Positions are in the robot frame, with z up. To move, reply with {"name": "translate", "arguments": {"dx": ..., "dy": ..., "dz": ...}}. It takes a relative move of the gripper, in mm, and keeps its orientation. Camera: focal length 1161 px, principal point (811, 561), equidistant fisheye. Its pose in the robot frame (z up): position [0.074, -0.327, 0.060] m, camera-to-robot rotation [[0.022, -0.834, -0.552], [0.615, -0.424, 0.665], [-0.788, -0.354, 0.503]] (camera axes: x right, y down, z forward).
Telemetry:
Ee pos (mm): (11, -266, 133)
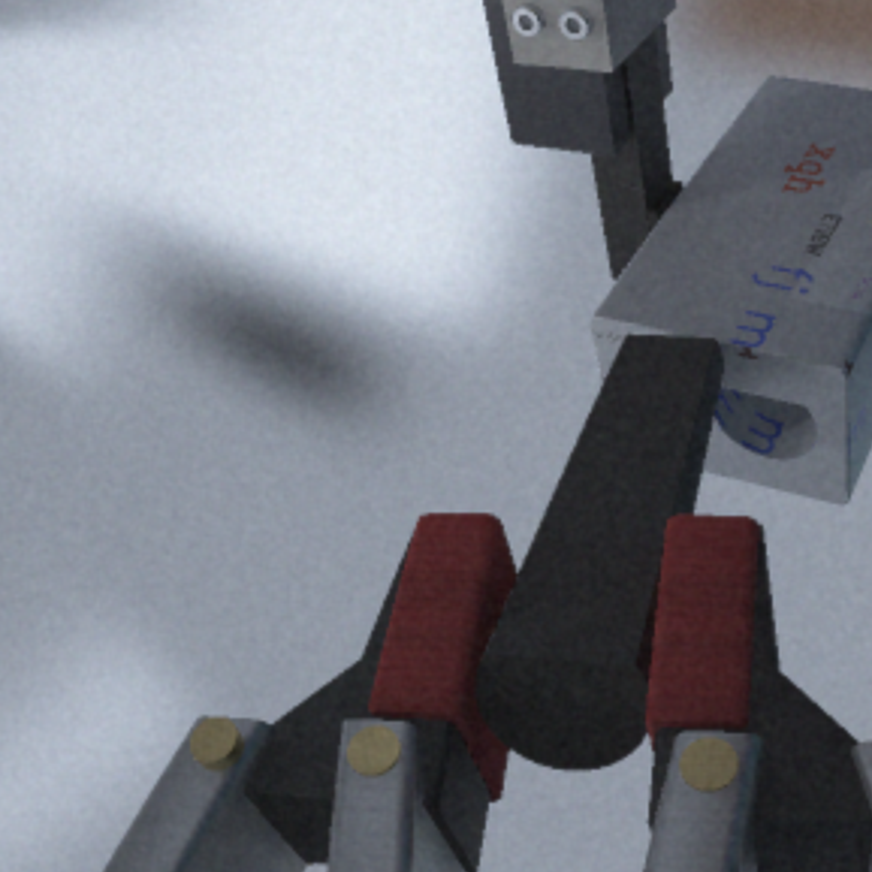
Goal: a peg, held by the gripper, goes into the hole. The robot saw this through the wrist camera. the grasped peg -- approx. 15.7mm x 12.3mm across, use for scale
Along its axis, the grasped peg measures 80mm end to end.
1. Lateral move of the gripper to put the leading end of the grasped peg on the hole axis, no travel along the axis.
{"name": "translate", "arguments": {"dx": -12, "dy": 8, "dz": -10}}
